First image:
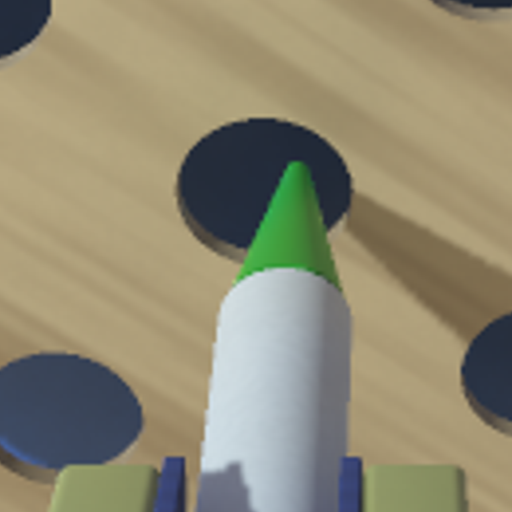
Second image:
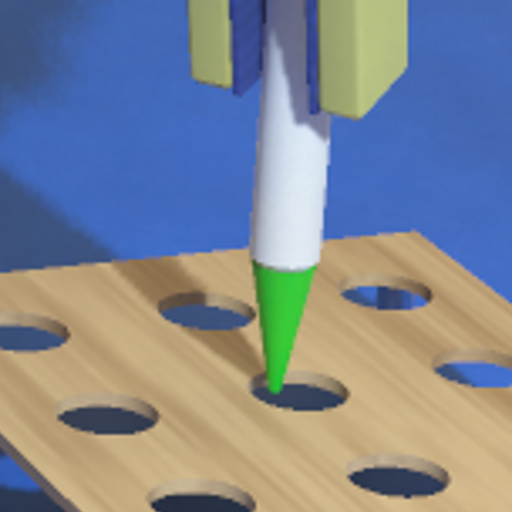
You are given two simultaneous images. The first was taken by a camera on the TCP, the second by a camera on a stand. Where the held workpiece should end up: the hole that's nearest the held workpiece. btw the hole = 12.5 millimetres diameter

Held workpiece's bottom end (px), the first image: [297, 171]
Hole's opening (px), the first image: [264, 193]
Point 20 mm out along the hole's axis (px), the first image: [247, 371]
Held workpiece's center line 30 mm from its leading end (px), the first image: [275, 452]
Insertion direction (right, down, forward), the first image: [0.01, -0.46, 0.89]
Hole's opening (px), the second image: [298, 390]
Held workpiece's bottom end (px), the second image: [274, 389]
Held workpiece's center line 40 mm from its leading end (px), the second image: [298, 74]
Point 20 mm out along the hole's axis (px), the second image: [310, 235]
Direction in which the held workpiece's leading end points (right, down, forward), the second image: [-0.12, 0.85, 0.51]
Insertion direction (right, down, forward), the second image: [-0.12, 0.85, 0.51]
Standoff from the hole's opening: 0.2 mm
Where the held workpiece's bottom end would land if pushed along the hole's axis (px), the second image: [274, 390]
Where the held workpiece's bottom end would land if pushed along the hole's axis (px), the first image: [297, 170]
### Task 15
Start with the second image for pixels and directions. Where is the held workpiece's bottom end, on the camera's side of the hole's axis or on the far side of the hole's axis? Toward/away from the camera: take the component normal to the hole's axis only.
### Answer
Camera's side
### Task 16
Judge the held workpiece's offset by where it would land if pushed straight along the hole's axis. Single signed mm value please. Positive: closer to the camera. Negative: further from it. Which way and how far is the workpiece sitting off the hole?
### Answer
0.9
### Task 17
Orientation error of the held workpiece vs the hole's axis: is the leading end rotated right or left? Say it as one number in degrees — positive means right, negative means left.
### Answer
0
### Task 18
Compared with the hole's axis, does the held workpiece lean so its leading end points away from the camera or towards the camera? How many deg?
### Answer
0°
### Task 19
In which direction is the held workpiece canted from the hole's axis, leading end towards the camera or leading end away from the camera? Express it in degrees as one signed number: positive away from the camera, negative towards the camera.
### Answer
0
